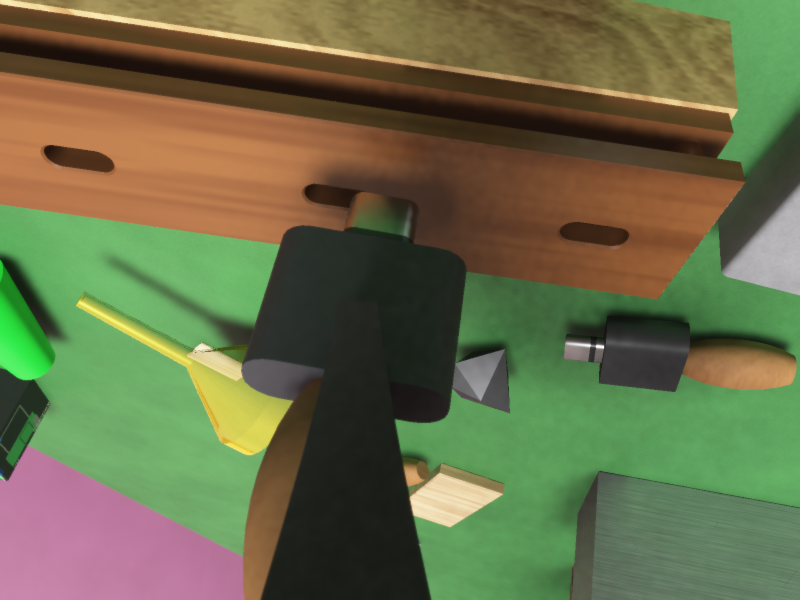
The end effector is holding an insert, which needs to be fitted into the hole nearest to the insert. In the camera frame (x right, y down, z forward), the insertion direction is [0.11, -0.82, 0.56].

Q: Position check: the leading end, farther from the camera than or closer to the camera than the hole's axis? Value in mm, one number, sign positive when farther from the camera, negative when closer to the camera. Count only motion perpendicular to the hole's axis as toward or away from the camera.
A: -7.1
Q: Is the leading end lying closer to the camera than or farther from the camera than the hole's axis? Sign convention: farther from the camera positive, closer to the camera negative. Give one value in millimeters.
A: -7.1
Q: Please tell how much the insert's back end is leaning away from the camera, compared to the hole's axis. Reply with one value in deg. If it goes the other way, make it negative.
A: 0
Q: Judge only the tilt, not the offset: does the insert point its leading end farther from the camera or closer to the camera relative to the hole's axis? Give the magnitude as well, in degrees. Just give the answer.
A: 0 deg
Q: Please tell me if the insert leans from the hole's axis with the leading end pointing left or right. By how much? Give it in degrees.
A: 3 deg right
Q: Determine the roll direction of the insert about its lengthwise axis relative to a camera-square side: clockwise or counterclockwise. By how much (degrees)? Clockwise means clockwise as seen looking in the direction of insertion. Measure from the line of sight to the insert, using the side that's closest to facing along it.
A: 4 deg counterclockwise
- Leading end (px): (385, 204)
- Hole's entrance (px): (338, 198)
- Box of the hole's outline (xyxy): [304, 185, 372, 211]
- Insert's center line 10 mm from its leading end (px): (375, 252)
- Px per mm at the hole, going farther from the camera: 3.8
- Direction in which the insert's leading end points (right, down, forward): [0.16, -0.82, 0.55]
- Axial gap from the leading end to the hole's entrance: 5.6 mm
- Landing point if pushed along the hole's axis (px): (389, 179)
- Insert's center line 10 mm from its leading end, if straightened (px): (378, 252)
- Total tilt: 3 deg
